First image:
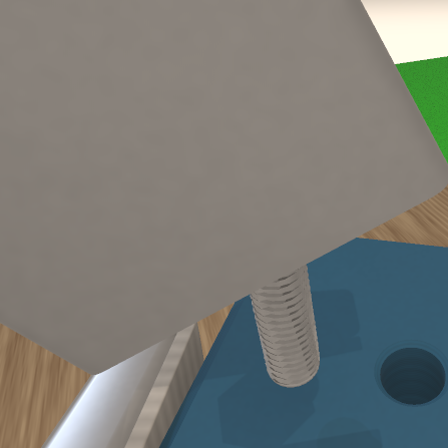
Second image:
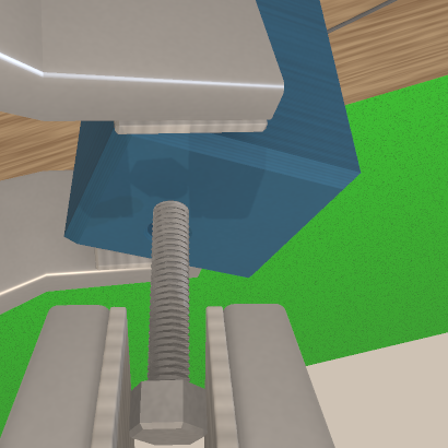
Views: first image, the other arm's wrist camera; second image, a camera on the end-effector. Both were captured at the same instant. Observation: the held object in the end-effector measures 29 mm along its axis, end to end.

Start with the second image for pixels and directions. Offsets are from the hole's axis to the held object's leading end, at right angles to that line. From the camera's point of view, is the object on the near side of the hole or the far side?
The near side.
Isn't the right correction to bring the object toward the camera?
No
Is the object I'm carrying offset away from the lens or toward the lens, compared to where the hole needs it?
It's offset toward the lens.
